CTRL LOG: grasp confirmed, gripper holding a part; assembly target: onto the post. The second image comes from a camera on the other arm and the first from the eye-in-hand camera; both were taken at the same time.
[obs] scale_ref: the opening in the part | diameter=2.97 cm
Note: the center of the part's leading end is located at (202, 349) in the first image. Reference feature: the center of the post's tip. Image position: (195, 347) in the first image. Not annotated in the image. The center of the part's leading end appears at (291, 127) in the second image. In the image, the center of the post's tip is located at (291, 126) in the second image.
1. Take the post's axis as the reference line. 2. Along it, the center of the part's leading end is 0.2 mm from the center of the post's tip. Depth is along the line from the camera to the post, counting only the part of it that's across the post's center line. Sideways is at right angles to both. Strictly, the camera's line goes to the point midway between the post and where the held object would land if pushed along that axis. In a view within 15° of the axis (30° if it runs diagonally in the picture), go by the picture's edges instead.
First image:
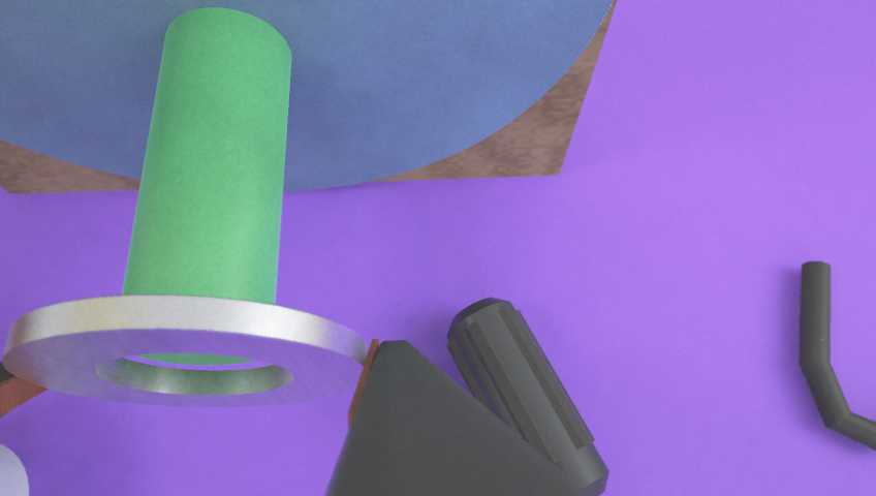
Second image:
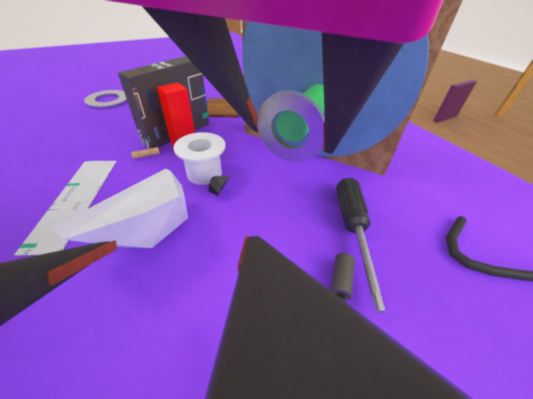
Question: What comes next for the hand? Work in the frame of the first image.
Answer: It's lined up and straight, so slide it straight on.
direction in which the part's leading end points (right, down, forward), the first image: [-0.04, -0.91, 0.40]
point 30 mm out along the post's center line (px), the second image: (272, 145)
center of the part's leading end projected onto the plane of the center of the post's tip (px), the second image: (292, 127)
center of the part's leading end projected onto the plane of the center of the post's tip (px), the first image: (202, 348)
